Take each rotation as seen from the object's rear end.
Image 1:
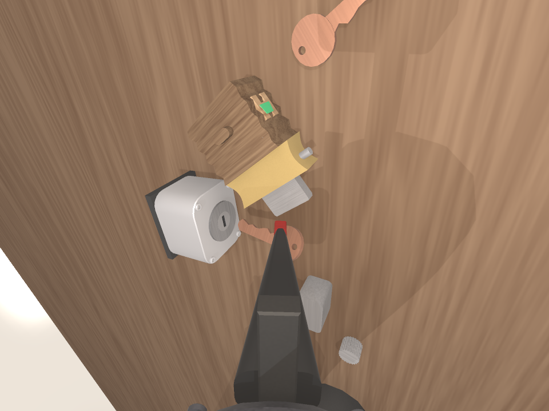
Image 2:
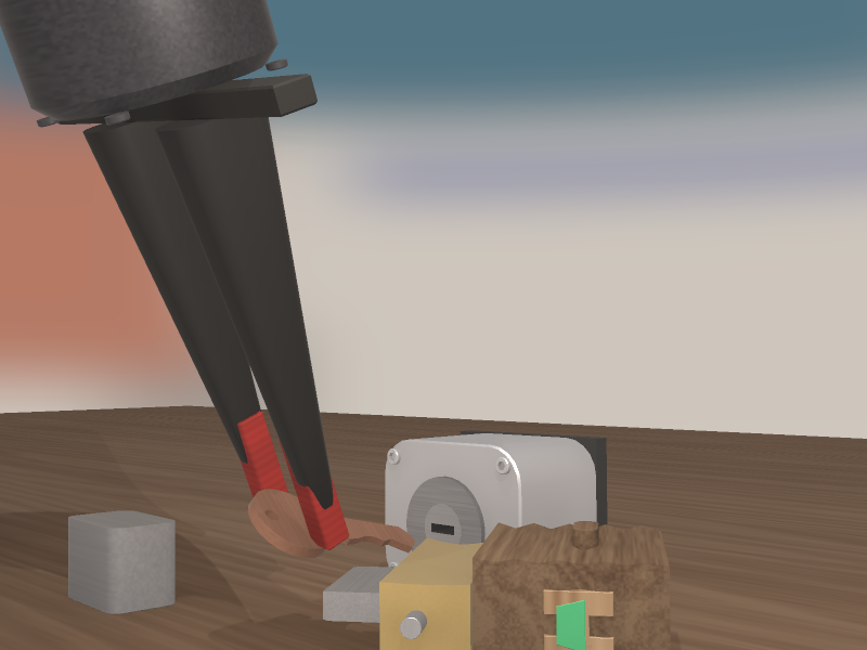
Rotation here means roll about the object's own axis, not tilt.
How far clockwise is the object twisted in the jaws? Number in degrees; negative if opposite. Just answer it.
27
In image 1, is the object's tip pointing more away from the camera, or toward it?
away
